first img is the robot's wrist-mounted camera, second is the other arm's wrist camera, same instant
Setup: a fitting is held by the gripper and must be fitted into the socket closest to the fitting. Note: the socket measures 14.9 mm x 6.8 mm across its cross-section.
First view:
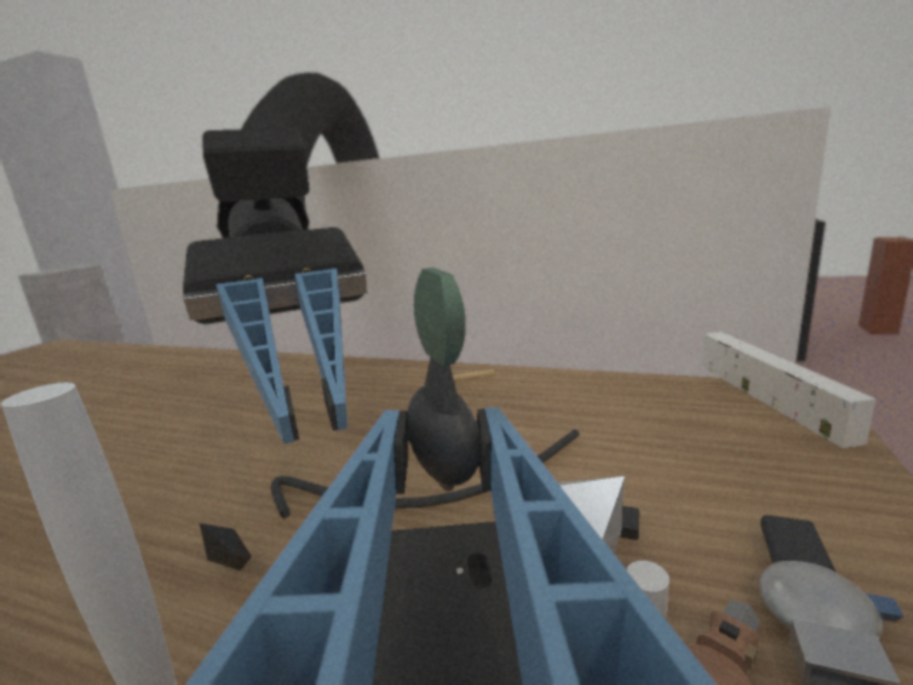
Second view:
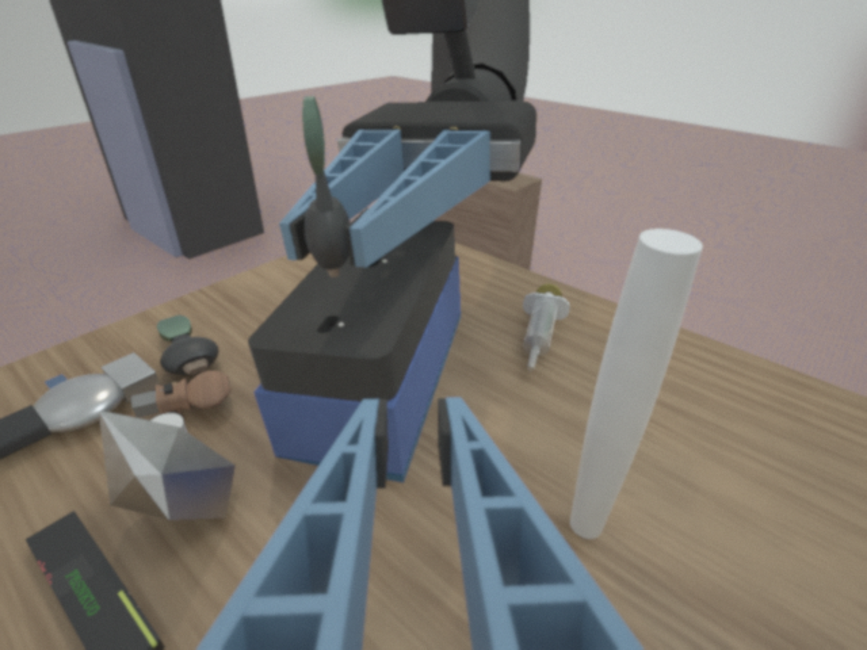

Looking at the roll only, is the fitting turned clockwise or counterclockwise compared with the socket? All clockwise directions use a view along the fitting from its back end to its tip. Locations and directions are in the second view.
counterclockwise
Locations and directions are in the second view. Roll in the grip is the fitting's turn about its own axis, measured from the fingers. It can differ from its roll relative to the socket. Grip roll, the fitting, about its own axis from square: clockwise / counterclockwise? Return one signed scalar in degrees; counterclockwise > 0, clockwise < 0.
27
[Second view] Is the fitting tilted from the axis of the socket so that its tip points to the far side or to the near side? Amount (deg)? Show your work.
If it were straight, the fitting would be seen about 64° from end-on
It's seen about 66° from end-on
Its back end leans 66 - 64 = 2° to the far side, so its tip points to the near side
Answer: near side, 2 deg
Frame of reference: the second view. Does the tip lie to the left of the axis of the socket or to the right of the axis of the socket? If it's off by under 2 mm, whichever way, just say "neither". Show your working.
Tip at (334, 272), socket at (328, 324)
Gap along the axis ≈ 29.4 mm
Pushed straight in, it lands at (345, 332)
Its miss has a component of 15.5 px right
Scale that way ≈ 2.29 px/mm
Offset = 15.5 / 2.29 = 6.8 mm
Answer: right
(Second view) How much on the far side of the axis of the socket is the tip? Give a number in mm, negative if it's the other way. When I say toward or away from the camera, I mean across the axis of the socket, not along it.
-9.4
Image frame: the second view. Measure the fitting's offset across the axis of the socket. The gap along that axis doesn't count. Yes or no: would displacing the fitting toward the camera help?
No
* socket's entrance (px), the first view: (479, 569)
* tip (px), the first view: (443, 482)
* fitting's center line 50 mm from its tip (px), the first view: (438, 326)
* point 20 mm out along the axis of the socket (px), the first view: (479, 515)
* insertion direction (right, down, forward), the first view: [0.00, 0.96, 0.30]
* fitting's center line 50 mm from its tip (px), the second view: (315, 143)
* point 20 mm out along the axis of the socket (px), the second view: (320, 285)
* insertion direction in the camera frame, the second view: [0.06, 0.84, 0.55]
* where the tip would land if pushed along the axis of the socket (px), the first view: (445, 560)
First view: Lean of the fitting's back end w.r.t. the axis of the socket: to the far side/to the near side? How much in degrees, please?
near side, 3 deg
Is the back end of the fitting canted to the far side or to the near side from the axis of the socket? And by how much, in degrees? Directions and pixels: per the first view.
near side, 3 deg
